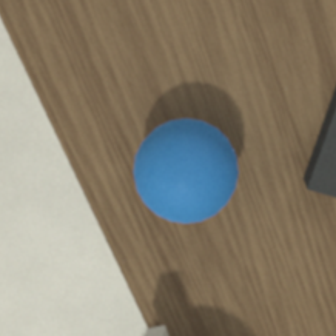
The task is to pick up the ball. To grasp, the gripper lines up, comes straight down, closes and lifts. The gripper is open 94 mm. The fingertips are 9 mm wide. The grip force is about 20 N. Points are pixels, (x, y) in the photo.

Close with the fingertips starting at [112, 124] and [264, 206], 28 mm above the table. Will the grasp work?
Yes
